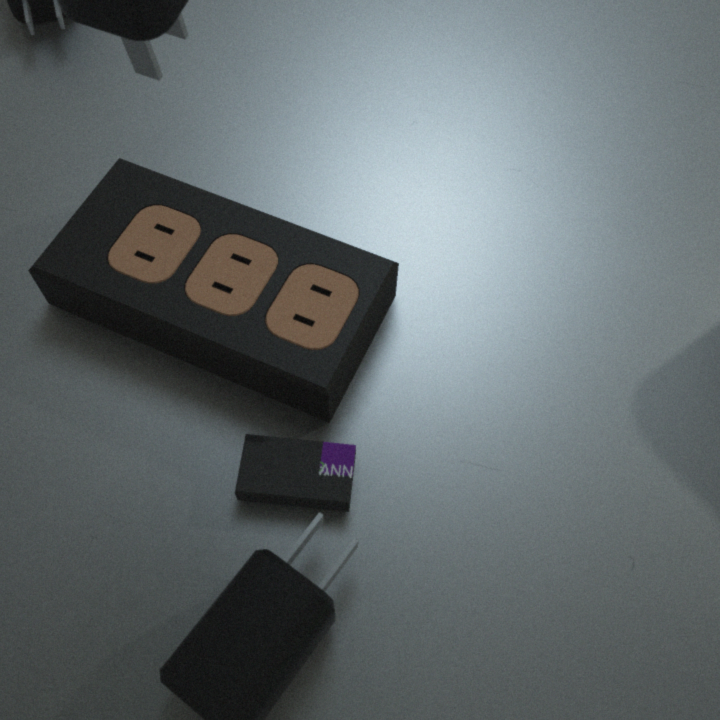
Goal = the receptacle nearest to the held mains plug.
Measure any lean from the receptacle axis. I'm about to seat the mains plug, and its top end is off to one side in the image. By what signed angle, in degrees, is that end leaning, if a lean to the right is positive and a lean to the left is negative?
-4°
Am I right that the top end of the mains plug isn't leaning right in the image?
Yes
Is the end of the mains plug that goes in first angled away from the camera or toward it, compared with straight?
away
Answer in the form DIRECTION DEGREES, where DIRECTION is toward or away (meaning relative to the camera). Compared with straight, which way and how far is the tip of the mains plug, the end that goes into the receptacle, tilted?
away 6
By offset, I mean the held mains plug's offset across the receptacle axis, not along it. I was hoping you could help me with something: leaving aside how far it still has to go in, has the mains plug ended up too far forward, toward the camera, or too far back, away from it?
forward
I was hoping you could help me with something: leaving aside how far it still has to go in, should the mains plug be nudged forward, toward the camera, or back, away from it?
back
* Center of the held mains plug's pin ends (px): (162, 54)
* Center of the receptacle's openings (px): (231, 273)
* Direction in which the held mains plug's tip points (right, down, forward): [0.03, 0.36, 0.93]
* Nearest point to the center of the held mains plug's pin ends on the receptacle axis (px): (181, 46)
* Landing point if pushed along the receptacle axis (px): (219, 280)
